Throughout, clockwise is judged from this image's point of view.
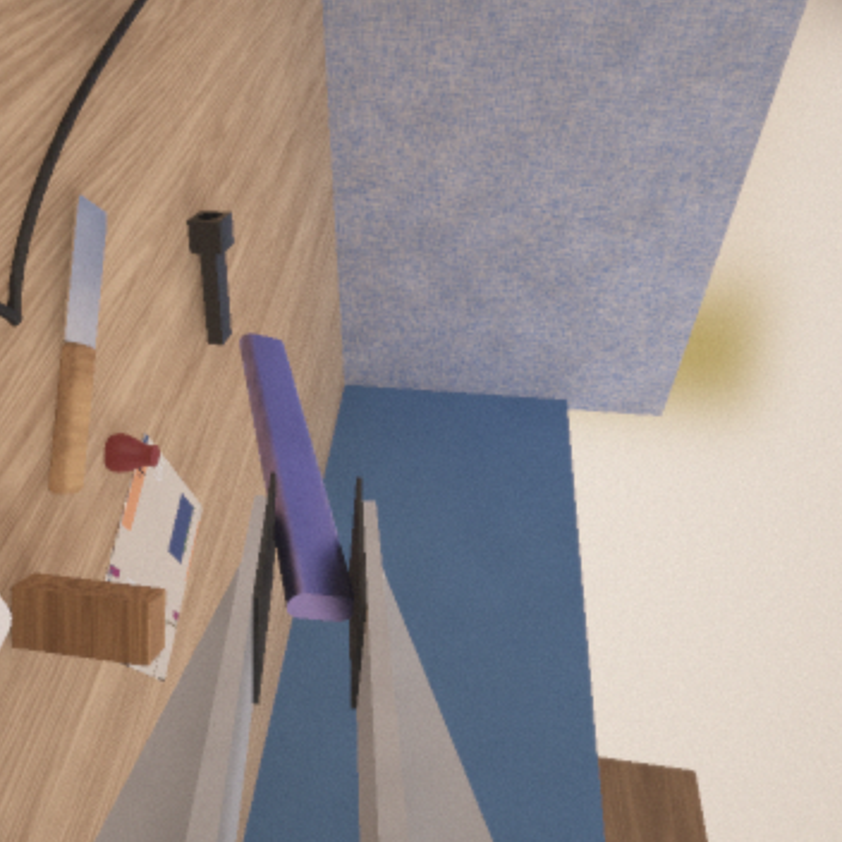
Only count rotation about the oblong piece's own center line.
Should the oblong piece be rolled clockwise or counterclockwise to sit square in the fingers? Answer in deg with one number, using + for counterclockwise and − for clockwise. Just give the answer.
16.4
